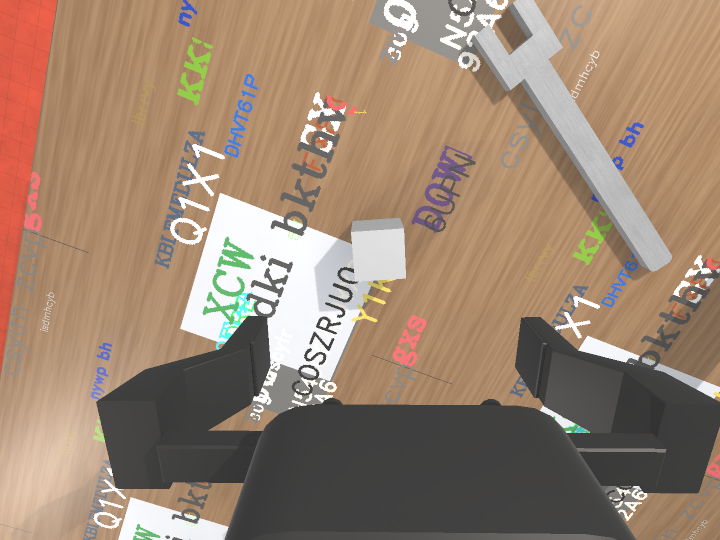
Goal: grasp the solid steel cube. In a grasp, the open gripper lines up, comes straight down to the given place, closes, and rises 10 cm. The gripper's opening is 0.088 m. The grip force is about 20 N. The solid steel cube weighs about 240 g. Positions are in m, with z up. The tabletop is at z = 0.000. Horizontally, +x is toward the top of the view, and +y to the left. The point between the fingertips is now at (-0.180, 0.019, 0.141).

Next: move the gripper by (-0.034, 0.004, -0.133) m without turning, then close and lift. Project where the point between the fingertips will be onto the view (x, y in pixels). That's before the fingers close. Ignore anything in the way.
(373, 293)

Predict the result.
The fingers miss it, and close on air.
